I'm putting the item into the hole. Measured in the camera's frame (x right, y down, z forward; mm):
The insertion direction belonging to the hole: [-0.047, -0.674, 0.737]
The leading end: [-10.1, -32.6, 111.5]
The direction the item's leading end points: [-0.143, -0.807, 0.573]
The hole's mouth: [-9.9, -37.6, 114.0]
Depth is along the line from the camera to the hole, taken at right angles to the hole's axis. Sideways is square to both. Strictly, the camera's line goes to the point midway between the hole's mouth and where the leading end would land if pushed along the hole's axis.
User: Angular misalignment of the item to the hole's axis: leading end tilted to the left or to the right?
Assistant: left

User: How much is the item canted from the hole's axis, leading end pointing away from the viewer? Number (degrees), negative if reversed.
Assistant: -12

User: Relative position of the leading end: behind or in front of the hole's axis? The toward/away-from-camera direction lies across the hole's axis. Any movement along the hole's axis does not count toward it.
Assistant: behind

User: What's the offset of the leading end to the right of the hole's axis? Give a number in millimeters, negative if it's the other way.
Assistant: 0
